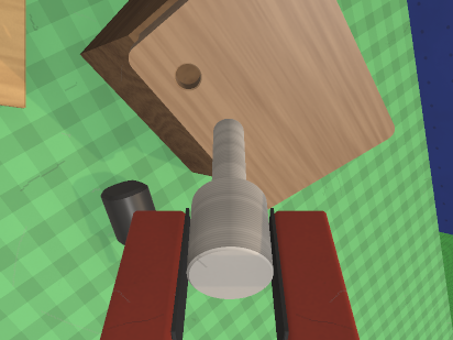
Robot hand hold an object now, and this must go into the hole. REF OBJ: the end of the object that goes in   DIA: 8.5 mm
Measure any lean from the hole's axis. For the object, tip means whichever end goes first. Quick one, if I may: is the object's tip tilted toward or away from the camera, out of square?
Toward

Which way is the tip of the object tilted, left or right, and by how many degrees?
Right, 5 degrees

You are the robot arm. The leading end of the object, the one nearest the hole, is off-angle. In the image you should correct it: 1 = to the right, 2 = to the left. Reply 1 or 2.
2

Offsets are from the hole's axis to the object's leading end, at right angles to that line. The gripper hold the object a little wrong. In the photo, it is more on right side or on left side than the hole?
Right side

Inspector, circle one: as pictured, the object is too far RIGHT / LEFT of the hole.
Right
